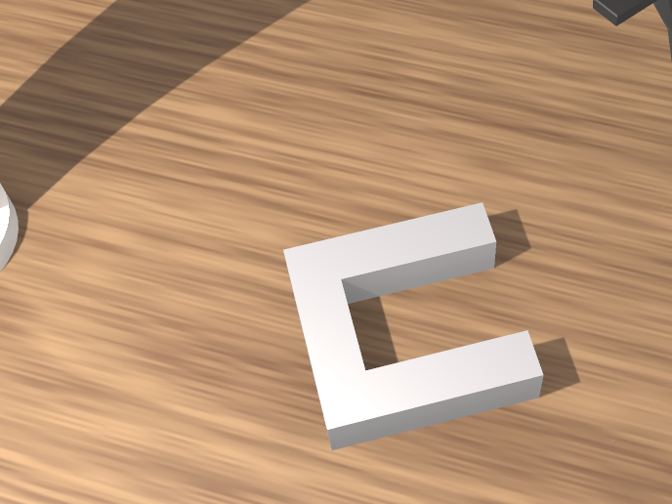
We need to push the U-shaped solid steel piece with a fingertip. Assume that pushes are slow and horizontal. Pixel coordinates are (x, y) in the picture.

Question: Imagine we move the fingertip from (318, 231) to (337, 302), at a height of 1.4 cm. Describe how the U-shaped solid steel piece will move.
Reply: It slides, and turns counterclockwise by about 15° (seen from above).

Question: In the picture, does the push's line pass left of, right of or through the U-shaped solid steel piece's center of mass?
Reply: Left of it

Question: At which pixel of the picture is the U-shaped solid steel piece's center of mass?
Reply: (394, 326)

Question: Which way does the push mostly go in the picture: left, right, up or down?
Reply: down
